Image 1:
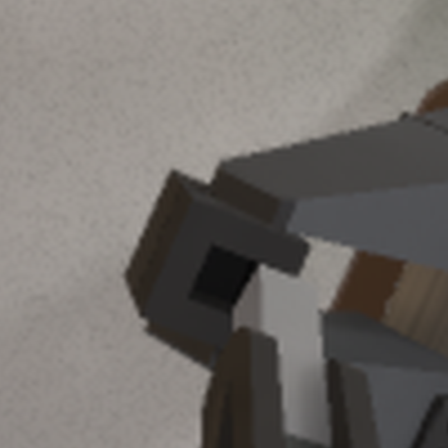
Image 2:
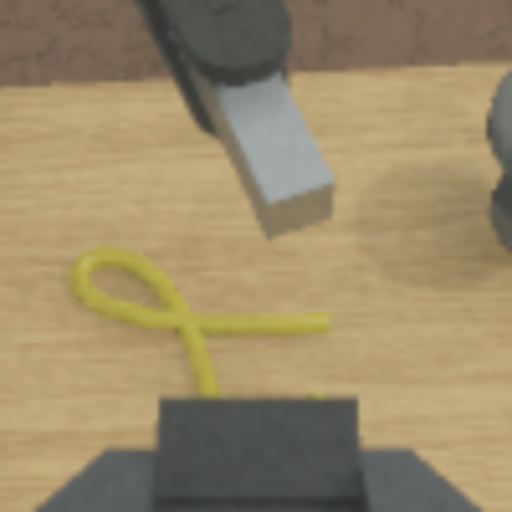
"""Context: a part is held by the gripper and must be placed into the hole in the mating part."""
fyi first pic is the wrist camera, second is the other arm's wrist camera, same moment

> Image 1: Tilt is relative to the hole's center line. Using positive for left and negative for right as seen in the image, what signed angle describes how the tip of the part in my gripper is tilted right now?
-9°

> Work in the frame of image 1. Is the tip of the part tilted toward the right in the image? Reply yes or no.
yes

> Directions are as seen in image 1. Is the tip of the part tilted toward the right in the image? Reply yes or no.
yes

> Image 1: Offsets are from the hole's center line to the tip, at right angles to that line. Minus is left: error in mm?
2 mm

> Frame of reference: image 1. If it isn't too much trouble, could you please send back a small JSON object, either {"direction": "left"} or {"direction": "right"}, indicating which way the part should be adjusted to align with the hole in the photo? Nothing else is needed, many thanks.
{"direction": "left"}

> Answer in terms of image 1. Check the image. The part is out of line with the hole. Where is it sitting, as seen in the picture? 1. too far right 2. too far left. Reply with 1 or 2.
1

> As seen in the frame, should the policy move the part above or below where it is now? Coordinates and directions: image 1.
Below

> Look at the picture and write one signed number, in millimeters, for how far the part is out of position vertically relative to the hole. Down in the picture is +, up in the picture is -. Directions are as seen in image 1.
-4 mm

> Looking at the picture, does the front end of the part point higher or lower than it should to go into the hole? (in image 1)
higher
